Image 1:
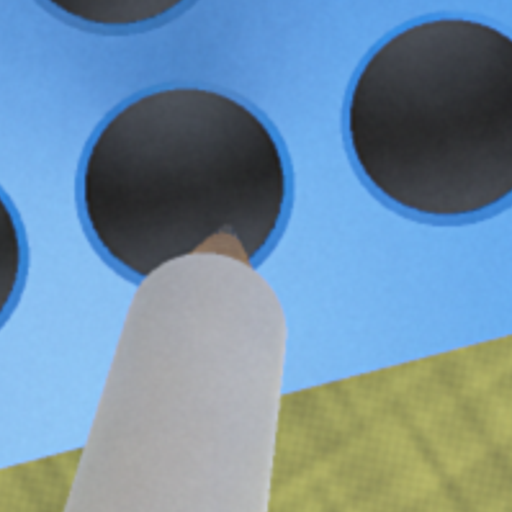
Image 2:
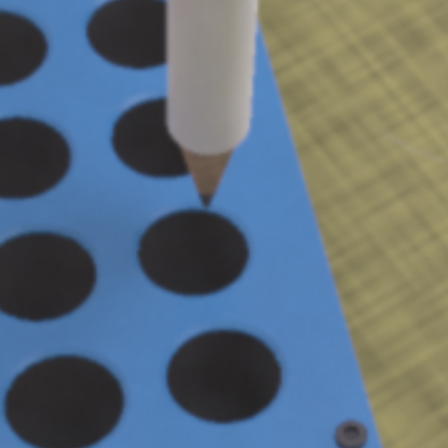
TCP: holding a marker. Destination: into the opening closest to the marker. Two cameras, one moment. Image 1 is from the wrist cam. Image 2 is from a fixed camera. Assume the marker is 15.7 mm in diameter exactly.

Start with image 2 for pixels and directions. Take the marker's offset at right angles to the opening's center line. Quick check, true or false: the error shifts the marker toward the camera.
False

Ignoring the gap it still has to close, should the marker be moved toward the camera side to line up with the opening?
Yes

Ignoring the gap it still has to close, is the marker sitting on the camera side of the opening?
No

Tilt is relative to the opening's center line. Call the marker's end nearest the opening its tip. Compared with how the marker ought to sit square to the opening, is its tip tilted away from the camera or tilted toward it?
Away from the camera

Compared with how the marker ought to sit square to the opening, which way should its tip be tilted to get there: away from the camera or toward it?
Toward it

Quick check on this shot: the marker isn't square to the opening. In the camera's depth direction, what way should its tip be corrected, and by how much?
Toward the camera, 8°

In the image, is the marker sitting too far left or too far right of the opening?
Right

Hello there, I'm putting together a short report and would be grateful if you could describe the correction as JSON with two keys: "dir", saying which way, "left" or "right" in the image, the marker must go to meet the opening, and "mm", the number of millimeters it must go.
{"dir": "left", "mm": 2}
